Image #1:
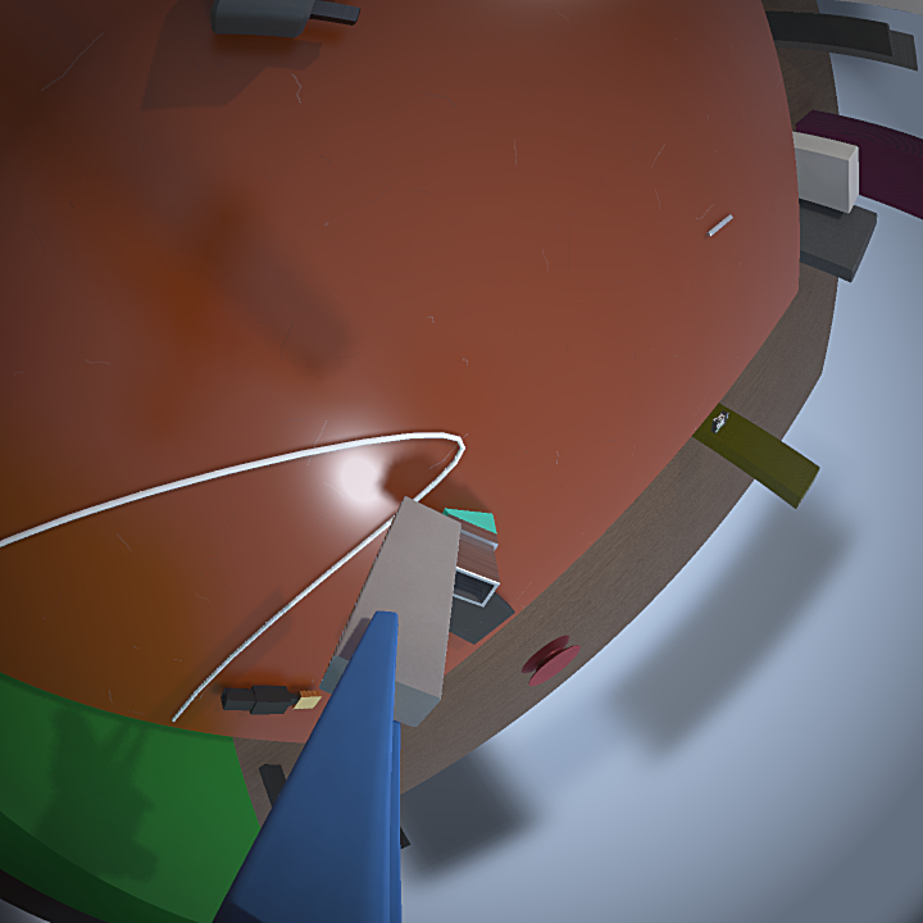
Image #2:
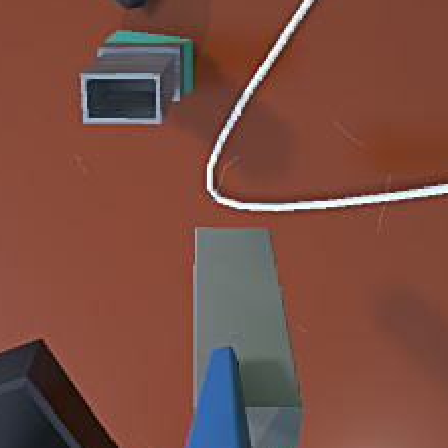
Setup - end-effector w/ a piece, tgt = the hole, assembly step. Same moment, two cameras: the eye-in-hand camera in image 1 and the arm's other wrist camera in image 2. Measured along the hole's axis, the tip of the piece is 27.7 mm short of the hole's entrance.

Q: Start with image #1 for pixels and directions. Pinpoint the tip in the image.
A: (425, 524)
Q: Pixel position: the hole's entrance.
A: (467, 587)
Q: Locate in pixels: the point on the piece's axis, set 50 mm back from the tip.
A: (400, 611)
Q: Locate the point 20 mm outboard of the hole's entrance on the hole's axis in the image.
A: (469, 614)
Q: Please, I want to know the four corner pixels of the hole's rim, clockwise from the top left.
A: (452, 569), (495, 585), (482, 604), (440, 588)
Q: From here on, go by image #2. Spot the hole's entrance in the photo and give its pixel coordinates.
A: (121, 98)
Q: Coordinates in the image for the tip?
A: (231, 246)
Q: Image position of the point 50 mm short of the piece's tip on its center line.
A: (239, 347)
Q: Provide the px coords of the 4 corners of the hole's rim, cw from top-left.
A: (85, 79), (155, 79), (156, 118), (88, 118)
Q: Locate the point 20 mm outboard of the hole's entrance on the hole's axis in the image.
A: (107, 117)
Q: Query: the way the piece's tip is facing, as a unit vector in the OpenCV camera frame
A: [-0.04, -0.60, 0.80]
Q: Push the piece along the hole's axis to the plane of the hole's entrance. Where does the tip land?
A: (234, 208)
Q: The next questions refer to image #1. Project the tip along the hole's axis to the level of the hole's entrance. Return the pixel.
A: (429, 491)
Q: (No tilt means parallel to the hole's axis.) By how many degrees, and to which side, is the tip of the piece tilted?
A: 4.4° to the right
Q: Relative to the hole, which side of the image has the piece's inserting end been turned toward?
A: Right
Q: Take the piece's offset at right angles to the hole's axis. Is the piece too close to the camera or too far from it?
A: Too close
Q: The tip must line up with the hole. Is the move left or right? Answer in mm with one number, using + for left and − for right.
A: -17.4
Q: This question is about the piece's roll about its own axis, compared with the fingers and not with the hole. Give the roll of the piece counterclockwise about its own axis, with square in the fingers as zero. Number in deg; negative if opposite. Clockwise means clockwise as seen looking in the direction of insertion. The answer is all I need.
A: -23.7
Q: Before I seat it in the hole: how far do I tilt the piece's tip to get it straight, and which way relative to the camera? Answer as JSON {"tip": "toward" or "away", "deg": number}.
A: {"tip": "toward", "deg": 2.5}
